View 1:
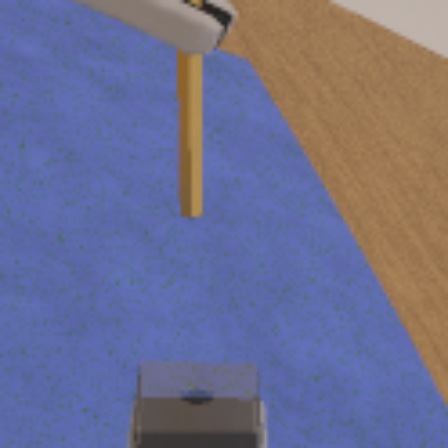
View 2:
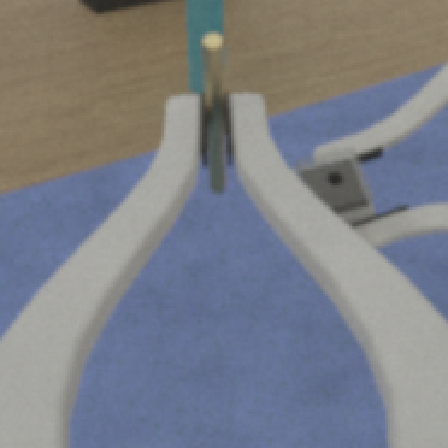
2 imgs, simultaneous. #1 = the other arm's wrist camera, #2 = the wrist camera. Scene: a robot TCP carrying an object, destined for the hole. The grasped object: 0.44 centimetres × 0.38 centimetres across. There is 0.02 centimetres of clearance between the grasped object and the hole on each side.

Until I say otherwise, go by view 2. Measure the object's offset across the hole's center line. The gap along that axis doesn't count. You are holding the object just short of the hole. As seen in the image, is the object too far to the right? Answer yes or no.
No
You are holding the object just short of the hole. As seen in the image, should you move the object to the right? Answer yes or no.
Yes
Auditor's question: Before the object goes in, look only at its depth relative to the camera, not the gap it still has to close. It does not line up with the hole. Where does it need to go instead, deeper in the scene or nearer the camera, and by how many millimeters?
Deeper in the scene, 15.2 mm
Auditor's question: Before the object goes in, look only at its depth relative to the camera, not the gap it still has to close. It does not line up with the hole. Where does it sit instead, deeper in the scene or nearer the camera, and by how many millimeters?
Nearer the camera, 15.2 mm
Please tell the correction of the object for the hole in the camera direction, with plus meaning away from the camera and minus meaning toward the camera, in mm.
+15.2 mm
